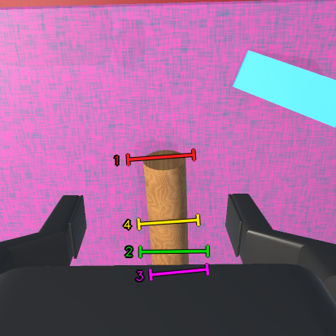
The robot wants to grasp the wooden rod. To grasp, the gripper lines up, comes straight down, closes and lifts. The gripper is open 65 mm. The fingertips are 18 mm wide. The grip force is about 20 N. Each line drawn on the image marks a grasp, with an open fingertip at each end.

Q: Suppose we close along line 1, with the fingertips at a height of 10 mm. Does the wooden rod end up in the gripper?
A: Yes
